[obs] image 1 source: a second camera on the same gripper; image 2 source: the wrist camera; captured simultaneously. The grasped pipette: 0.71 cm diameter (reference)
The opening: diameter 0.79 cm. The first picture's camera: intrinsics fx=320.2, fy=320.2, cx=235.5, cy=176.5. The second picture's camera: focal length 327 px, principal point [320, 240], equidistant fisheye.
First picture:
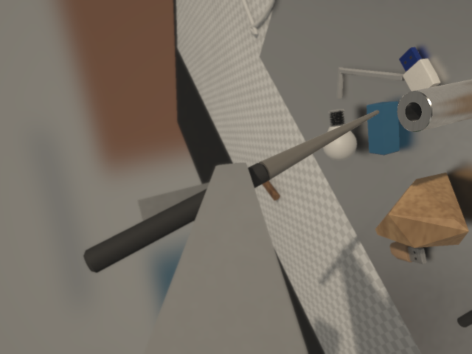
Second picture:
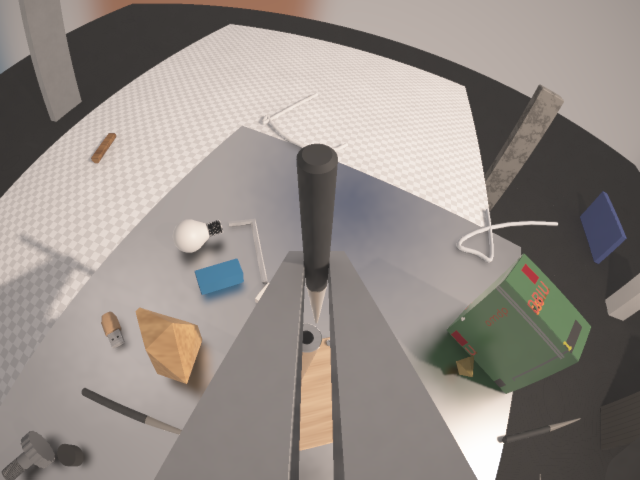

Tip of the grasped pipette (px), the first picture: [377, 111]
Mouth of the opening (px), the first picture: [413, 111]
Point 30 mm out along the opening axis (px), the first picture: [354, 124]
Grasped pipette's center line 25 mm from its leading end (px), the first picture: [330, 136]
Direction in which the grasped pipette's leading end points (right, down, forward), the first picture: [0.84, -0.43, 0.32]
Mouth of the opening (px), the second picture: [306, 337]
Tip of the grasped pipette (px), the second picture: [316, 322]
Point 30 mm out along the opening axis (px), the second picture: [314, 315]
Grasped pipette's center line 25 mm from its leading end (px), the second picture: [316, 307]
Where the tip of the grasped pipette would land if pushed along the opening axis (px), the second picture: [311, 334]
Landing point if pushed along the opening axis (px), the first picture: [412, 104]

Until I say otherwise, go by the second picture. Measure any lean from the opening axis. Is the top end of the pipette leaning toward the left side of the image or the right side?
Left side

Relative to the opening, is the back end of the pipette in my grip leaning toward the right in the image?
No

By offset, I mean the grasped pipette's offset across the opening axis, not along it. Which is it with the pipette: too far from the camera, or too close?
Too far from the camera, 2 mm.

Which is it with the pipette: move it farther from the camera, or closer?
Move it closer to the camera, 2 mm.

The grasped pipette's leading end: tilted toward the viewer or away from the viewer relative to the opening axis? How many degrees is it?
11° away

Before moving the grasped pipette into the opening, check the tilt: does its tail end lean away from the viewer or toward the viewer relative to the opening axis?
Toward

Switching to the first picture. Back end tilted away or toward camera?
toward

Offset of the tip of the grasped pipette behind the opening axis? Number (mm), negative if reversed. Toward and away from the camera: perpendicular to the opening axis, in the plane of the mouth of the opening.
0
